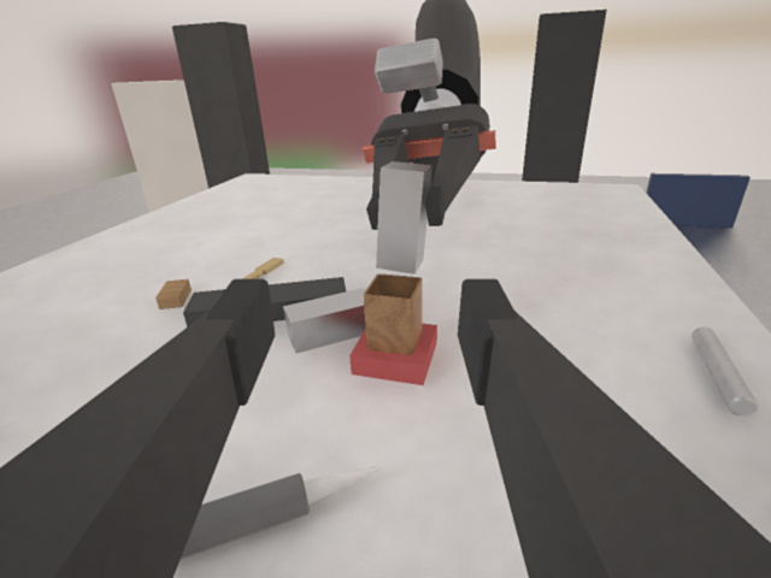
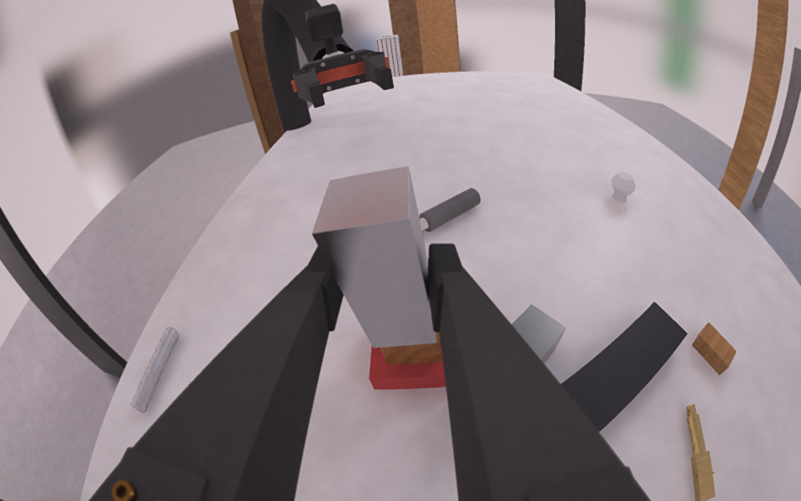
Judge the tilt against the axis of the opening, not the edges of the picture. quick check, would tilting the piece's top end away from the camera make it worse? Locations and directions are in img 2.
no
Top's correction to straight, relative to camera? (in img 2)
3° away from the camera.
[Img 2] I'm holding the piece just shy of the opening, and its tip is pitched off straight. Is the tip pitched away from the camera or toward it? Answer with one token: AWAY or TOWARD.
AWAY
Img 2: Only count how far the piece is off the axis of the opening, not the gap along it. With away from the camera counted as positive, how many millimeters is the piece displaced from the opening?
-19.7 mm
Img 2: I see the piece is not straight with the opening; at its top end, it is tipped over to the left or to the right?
It is tipped to the left.
